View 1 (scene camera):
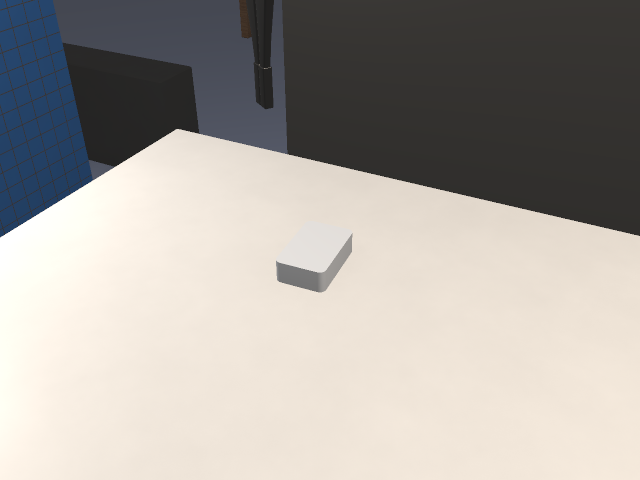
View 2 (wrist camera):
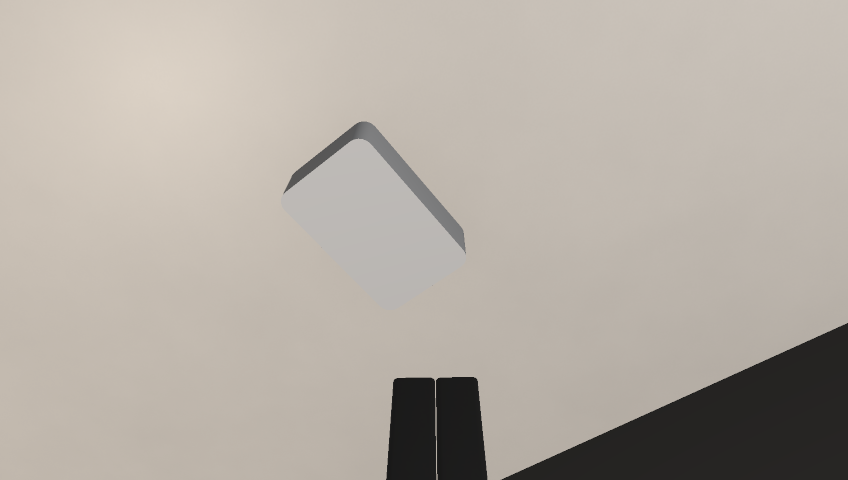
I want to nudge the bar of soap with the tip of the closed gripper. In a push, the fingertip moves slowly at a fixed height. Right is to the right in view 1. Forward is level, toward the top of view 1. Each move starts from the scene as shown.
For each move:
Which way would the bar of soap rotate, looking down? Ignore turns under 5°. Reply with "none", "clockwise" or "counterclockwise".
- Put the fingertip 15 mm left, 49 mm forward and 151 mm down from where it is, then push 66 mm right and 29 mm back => clockwise
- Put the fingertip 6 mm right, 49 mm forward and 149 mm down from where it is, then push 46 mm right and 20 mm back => clockwise
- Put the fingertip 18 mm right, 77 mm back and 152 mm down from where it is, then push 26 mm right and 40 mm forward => counterclockwise
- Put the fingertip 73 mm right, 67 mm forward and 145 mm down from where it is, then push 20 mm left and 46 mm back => none
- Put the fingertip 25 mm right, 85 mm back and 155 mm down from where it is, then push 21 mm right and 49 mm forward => counterclockwise
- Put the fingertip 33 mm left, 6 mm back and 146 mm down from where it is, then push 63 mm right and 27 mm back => counterclockwise
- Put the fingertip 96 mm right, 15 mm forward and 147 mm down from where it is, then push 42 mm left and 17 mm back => counterclockwise
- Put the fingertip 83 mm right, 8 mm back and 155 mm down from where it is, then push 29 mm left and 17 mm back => clockwise
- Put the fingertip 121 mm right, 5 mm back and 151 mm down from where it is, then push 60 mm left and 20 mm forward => counterclockwise
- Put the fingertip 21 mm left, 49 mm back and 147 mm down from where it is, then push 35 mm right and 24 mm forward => none
